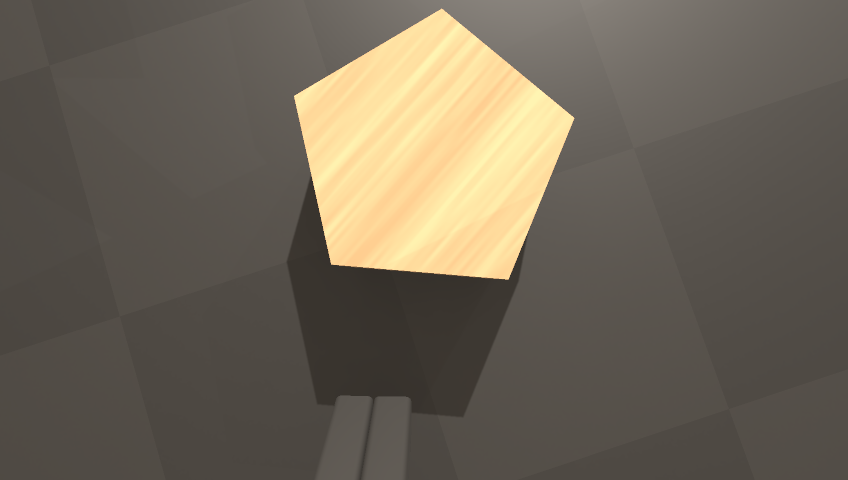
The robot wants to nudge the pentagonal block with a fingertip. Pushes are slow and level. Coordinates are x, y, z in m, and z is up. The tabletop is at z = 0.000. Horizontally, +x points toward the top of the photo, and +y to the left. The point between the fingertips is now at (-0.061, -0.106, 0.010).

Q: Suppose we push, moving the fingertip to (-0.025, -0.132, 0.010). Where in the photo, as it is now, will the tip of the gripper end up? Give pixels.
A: (511, 224)

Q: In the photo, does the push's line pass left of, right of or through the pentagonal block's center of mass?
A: Right of it

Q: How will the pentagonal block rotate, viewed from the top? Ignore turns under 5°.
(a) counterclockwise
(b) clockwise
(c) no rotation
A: a
